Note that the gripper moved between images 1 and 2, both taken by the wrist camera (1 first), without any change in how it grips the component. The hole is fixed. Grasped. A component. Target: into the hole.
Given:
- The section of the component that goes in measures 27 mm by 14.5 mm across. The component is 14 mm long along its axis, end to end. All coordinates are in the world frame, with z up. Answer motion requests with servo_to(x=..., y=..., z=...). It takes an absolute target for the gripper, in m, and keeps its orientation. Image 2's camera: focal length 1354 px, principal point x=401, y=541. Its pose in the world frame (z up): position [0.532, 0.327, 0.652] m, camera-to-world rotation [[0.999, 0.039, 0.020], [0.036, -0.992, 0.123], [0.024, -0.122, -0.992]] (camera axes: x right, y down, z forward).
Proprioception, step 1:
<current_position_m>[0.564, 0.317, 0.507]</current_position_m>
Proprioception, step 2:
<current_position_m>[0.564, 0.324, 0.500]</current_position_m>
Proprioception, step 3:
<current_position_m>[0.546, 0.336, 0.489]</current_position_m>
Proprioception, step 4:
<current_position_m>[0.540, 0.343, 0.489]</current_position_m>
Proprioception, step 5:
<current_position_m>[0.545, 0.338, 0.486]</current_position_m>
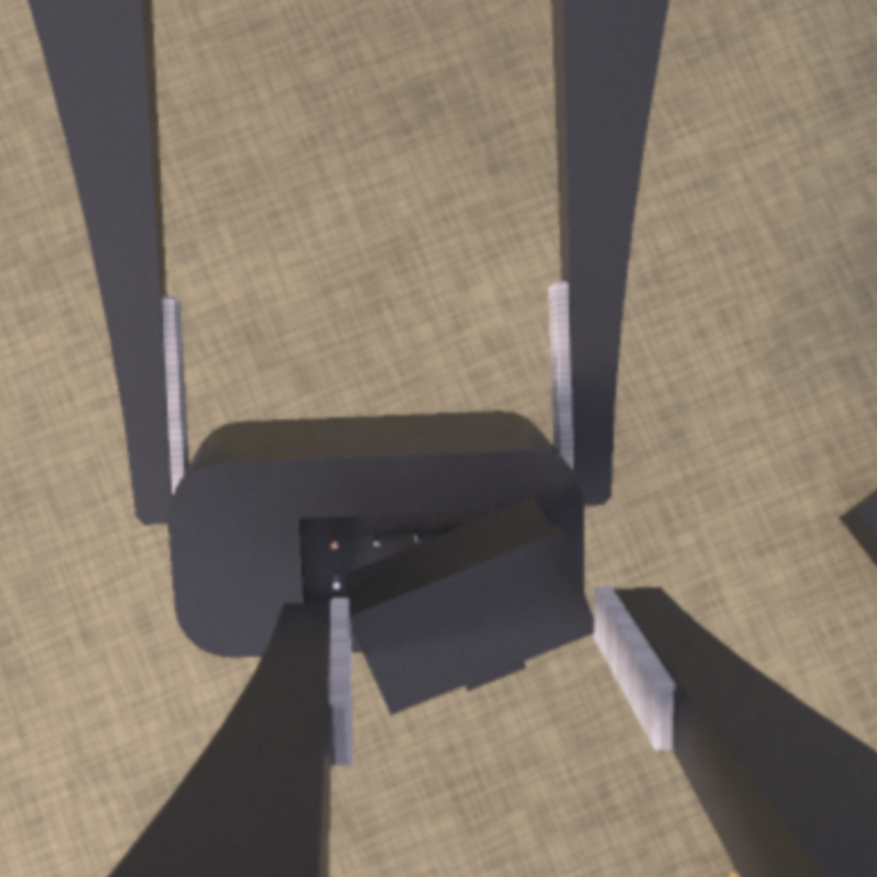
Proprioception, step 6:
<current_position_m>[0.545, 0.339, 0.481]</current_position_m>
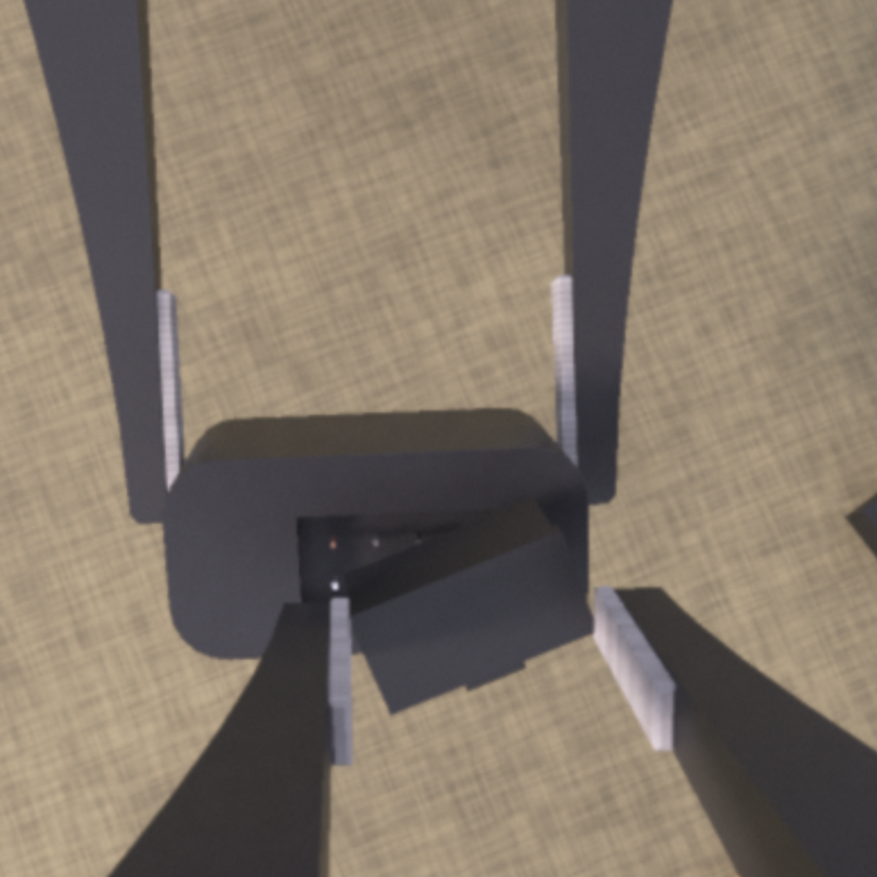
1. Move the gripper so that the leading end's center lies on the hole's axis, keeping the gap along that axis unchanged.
servo_to(x=0.537, y=0.339, z=0.481)
